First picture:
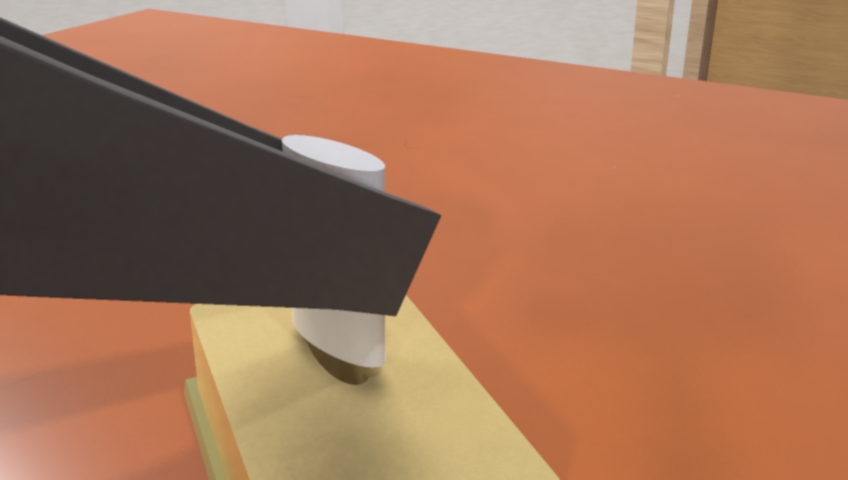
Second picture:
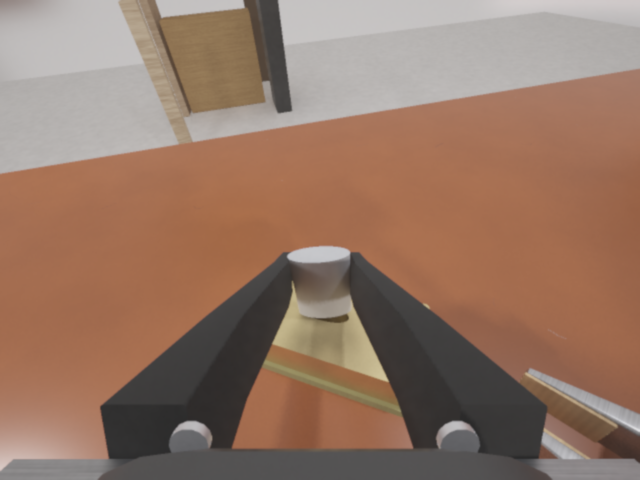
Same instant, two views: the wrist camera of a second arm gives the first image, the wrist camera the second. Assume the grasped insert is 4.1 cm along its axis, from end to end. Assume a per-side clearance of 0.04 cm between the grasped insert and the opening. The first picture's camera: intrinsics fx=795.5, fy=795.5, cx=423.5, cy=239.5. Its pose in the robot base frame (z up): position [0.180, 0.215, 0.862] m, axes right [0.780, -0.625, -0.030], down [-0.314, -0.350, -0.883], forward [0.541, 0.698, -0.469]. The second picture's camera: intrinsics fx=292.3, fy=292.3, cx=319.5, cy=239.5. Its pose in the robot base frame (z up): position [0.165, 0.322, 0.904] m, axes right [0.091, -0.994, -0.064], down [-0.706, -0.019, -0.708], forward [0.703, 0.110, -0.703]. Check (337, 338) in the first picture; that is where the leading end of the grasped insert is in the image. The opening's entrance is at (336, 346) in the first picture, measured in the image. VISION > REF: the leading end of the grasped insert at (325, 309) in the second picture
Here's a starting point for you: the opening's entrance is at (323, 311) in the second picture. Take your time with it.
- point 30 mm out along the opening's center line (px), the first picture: (334, 218)
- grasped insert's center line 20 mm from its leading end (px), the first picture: (334, 252)
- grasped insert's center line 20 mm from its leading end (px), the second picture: (322, 285)
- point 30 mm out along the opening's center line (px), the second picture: (321, 274)
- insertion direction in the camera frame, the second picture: [0.04, 0.76, 0.65]
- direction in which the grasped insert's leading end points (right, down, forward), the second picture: [0.08, 0.76, 0.64]
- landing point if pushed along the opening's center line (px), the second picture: (325, 312)
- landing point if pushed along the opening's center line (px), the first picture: (337, 349)

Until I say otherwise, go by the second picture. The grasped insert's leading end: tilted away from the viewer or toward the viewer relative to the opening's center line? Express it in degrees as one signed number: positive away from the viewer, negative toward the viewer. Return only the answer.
-1

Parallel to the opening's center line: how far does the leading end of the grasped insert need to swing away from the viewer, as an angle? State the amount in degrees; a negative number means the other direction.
1

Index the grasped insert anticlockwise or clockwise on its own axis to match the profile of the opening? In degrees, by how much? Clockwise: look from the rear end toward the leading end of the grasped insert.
20° clockwise

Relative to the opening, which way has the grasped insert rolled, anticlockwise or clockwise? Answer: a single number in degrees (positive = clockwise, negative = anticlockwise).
-20

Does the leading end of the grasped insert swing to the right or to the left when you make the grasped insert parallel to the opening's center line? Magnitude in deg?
3° left

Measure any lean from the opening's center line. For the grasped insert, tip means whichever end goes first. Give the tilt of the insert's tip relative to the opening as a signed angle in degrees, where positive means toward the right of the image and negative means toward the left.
+3°

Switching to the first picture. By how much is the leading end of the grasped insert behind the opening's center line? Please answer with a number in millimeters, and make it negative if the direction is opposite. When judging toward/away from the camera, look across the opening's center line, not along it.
-1
